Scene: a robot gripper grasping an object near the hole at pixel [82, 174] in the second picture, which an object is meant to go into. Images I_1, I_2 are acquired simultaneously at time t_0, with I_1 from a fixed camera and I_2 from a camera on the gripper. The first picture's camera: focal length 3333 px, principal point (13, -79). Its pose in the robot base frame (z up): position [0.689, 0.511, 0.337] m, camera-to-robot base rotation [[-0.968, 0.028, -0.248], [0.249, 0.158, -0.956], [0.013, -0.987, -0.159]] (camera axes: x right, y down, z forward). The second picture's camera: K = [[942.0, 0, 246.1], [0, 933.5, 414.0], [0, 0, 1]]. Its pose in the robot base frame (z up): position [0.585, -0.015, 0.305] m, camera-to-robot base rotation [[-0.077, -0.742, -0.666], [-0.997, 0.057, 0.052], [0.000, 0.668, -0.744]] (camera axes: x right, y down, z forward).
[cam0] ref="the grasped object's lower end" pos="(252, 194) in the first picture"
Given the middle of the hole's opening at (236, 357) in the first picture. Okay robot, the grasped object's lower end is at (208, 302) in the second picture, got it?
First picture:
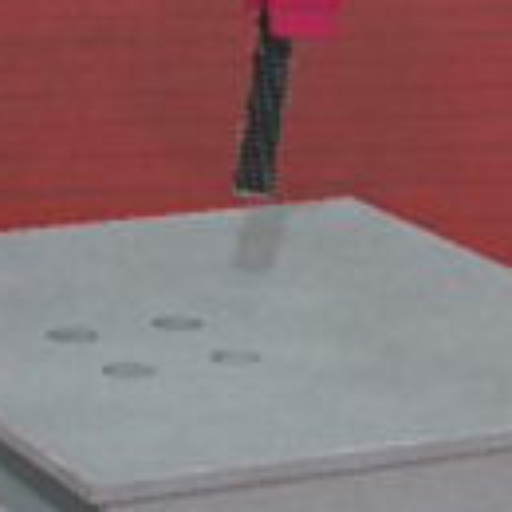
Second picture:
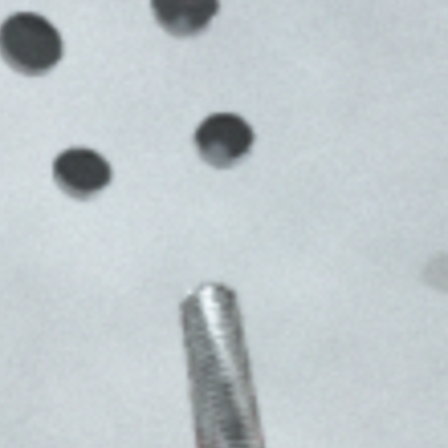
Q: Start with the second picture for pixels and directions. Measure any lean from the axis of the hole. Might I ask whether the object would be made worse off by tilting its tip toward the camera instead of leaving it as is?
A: Yes

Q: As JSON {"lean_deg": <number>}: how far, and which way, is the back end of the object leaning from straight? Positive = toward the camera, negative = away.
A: {"lean_deg": -7}

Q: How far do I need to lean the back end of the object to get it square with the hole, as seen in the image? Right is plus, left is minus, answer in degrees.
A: -9°

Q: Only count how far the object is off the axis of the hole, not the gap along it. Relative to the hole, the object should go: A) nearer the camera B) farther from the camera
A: A

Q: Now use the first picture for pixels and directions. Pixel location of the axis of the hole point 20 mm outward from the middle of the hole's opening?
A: (239, 237)

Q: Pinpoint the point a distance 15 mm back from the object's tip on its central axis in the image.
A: (264, 106)

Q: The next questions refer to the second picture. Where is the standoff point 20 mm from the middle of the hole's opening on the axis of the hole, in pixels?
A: (62, 248)

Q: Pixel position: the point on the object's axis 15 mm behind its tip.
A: (221, 386)

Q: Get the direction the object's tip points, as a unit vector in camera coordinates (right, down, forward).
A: [-0.13, -0.77, 0.63]

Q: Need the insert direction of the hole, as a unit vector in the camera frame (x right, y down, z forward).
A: [0.00, -0.67, 0.74]

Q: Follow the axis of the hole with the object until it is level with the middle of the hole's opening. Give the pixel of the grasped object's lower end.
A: (213, 216)

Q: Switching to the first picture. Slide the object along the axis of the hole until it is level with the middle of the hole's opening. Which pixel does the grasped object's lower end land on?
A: (249, 324)

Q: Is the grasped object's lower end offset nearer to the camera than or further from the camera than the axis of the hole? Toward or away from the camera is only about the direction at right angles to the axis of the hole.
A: further

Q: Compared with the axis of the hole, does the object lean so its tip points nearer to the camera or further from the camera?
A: nearer
